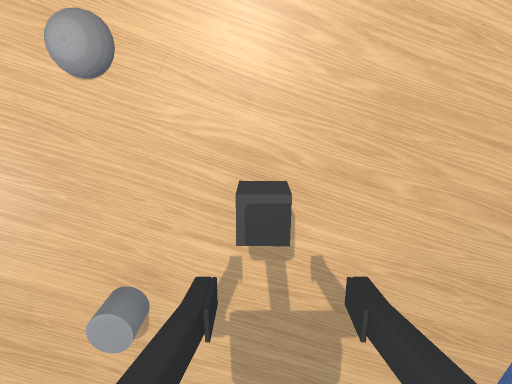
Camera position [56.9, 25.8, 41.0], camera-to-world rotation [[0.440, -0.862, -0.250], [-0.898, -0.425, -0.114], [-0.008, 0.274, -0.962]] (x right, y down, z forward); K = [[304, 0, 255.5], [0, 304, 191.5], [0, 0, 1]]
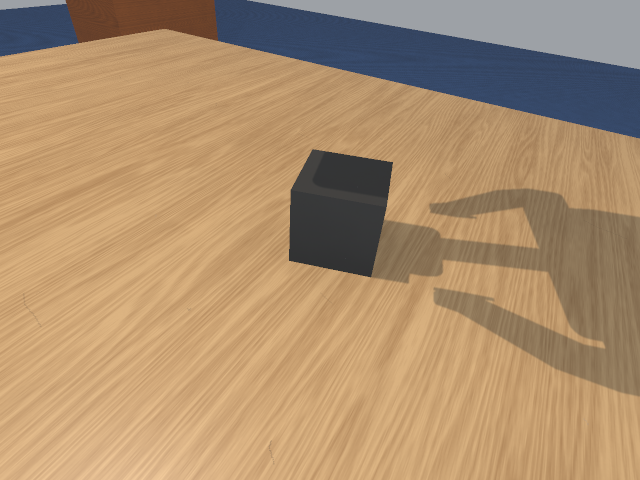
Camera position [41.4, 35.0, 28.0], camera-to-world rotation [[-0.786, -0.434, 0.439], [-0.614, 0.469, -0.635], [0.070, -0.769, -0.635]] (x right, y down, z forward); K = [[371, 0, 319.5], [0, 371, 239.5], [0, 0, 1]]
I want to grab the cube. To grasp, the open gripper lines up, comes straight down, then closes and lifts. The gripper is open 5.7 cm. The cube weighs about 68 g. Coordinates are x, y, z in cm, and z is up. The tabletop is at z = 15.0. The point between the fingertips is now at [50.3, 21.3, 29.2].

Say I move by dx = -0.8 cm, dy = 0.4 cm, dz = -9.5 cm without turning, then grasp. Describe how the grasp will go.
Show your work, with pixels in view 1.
Open fingertips: [224, 222] and [300, 222]
Their height above the table: 4.7 cm
Way in: clear.
Between the pads: nothing. They close 0.4 cm short of it.
Answer: The fingers miss it, and close on air.

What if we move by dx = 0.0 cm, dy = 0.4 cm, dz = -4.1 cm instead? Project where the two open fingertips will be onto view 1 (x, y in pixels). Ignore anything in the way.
[220, 246] and [320, 246]

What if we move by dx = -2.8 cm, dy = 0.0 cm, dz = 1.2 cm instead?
[186, 358] and [319, 359]
